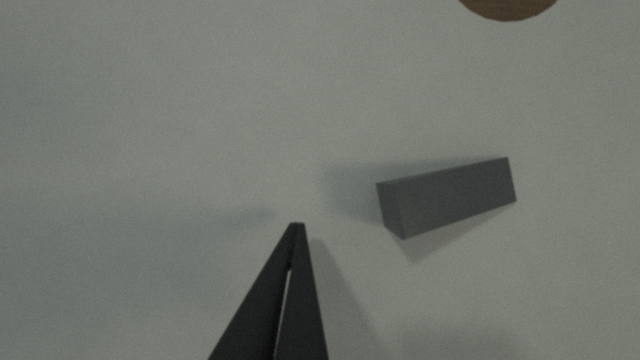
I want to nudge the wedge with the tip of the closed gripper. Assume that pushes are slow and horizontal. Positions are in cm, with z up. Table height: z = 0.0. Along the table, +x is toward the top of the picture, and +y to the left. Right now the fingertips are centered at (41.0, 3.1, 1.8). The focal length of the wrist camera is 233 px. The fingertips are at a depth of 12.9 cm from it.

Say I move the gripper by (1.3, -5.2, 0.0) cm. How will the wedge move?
It slides along with almost no turn.

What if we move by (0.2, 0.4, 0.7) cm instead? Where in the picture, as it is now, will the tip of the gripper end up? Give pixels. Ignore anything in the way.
(287, 224)

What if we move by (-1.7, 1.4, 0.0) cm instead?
(271, 256)

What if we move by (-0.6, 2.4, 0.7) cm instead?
(250, 239)
